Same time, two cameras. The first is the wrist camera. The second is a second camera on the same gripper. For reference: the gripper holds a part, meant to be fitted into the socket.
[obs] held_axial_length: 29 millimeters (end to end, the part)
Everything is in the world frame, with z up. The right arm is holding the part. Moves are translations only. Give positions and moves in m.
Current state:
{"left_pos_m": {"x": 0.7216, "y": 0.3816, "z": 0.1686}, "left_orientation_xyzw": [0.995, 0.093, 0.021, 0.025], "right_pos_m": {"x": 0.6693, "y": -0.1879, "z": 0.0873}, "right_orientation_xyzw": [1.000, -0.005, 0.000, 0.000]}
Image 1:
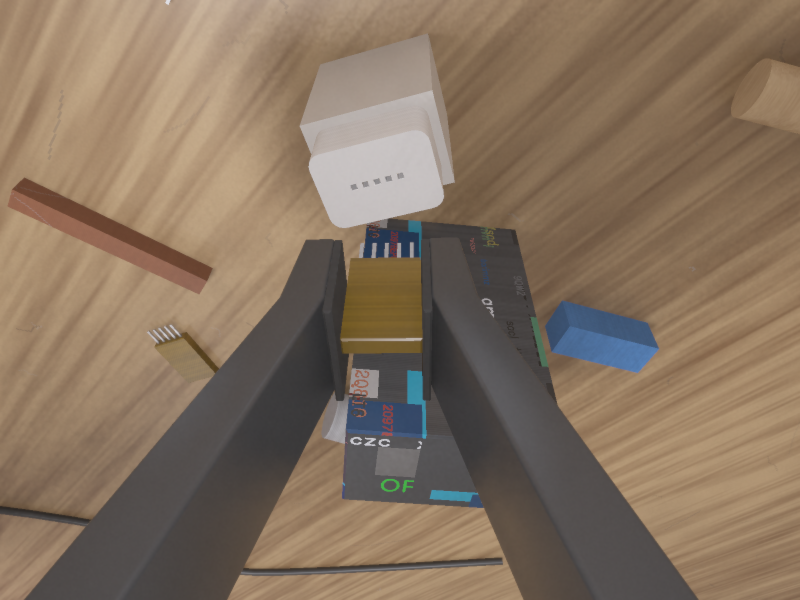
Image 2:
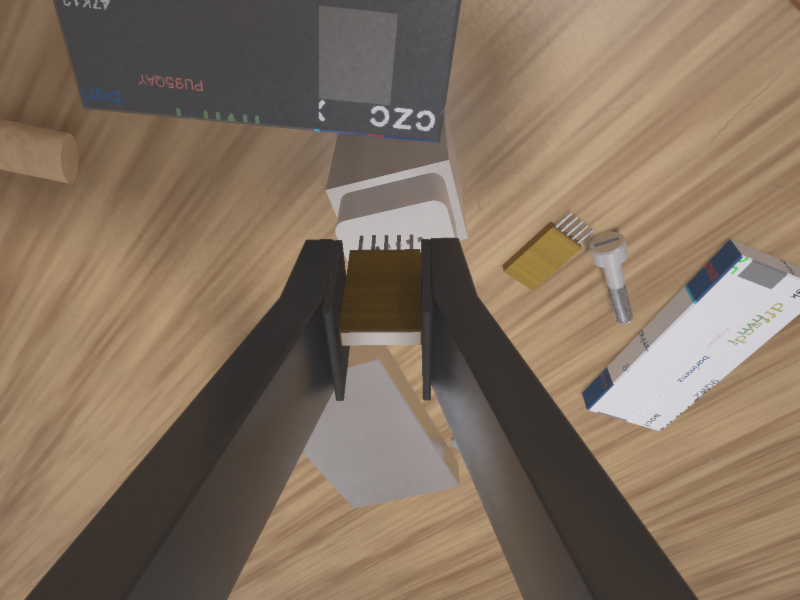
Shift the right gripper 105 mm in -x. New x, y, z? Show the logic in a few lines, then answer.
Now at {"x": 0.6693, "y": -0.1879, "z": 0.0873}
Move by {"x": -0.1050, "y": 0.0000, "z": 0.0000}
x: 0.6693 - 0.1050 = 0.5643
y: -0.1879 + 0.0000 = -0.1879
z: 0.0873 + 0.0000 = 0.0873
Answer: {"x": 0.5643, "y": -0.1879, "z": 0.0873}
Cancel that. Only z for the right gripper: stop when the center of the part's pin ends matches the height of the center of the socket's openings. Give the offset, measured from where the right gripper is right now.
{"x": 0.0000, "y": 0.0000, "z": -0.0097}
